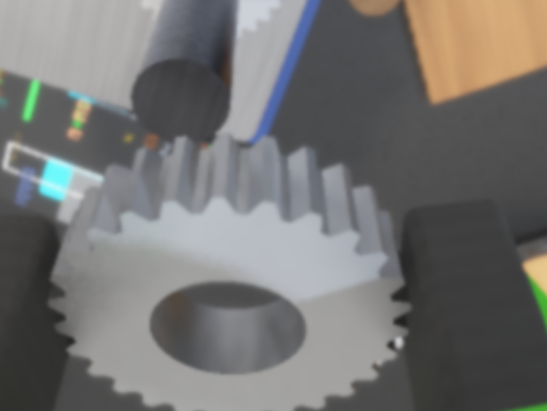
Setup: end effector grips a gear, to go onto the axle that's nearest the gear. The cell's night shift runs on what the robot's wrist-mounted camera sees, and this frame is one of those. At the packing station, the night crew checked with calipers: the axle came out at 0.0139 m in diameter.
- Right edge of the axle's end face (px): (230, 109)
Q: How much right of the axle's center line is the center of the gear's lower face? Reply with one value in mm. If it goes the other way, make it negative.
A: +8.5
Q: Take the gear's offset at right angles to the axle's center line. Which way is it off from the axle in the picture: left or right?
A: Right
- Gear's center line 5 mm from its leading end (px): (229, 301)
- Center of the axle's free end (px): (180, 102)
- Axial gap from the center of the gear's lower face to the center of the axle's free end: 29.0 mm
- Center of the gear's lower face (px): (231, 265)
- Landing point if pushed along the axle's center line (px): (241, 112)
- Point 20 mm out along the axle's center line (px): (160, 196)
